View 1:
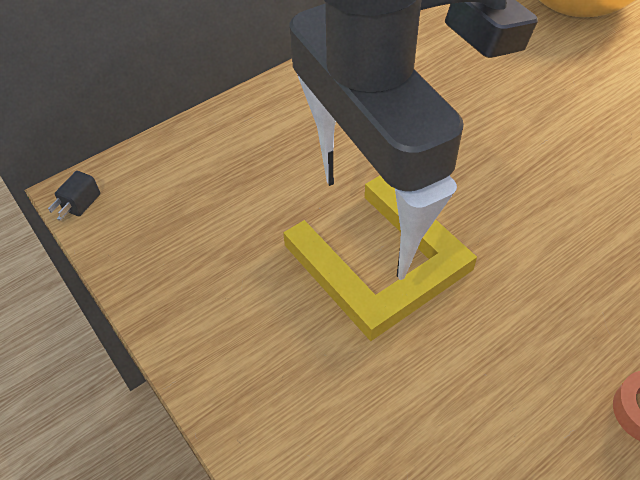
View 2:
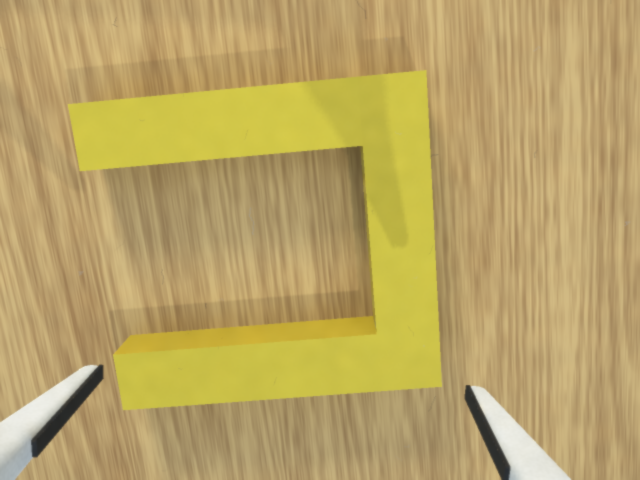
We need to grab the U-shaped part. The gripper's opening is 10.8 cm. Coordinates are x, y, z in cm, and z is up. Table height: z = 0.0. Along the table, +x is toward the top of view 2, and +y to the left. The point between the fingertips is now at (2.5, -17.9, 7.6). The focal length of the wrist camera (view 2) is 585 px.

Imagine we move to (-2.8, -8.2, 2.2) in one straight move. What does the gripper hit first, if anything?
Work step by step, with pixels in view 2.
Path of the gripper's tip: (283, 381) to (61, 437)
Height above the table: 7.6 cm to 2.2 cm
Nothing is in the way.
Answer: Nothing
